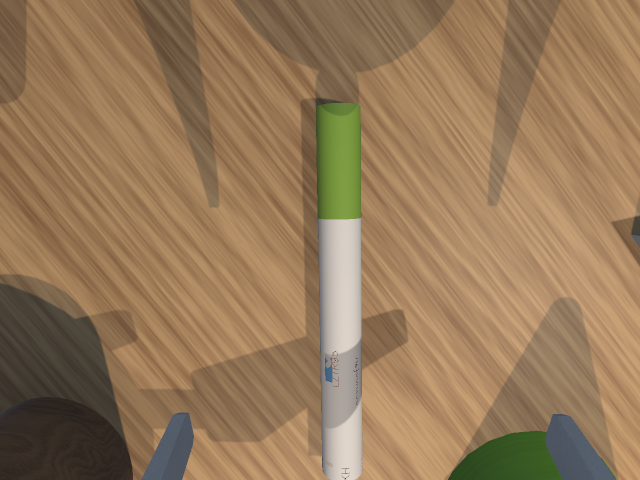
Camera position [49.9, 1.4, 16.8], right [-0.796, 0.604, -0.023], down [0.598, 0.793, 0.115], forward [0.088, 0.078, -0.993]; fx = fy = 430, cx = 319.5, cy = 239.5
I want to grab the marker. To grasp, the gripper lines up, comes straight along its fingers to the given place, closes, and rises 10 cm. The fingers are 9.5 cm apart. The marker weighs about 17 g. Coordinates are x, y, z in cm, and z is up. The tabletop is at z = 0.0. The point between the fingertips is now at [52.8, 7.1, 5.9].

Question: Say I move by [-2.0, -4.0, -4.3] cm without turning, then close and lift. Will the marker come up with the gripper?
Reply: No.

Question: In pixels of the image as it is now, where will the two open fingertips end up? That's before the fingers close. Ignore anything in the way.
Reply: [203, 242] and [471, 240]

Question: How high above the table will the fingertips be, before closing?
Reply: 1.6 cm
